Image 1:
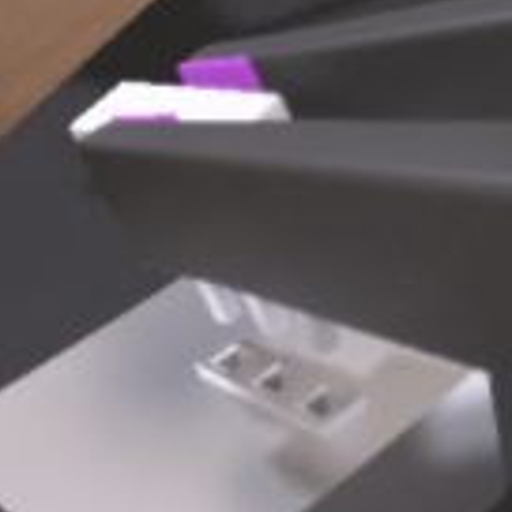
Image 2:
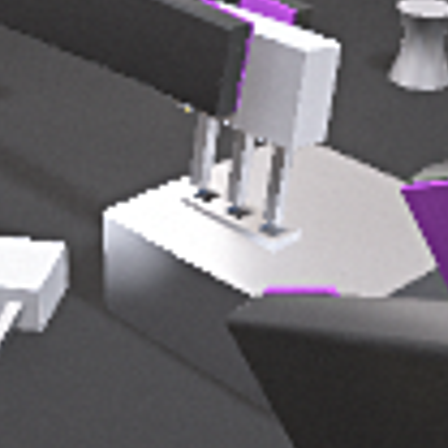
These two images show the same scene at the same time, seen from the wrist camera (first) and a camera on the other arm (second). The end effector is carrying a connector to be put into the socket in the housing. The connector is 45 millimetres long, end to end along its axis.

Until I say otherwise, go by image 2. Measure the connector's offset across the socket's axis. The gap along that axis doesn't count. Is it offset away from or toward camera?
Toward
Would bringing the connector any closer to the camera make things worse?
Yes
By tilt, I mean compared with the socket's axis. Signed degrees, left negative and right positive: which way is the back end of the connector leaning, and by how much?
+7°
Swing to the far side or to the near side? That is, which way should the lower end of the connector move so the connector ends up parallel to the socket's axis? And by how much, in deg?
6° to the far side
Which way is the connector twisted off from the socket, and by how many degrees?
Counterclockwise, 5°
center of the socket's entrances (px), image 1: (276,378)
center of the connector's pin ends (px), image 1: (276,330)
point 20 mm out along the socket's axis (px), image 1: (246,279)
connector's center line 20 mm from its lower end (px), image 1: (232,240)
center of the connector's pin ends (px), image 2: (235,202)
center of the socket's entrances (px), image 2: (239,211)
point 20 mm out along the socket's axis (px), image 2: (240,139)
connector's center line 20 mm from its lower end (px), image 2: (246,126)
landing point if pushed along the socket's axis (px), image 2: (235,222)
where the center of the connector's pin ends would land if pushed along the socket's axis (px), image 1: (284,356)
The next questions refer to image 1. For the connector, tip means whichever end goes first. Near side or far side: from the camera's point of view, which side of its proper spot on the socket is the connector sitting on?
Far side
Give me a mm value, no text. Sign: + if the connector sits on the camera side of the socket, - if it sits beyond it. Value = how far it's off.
-5.6
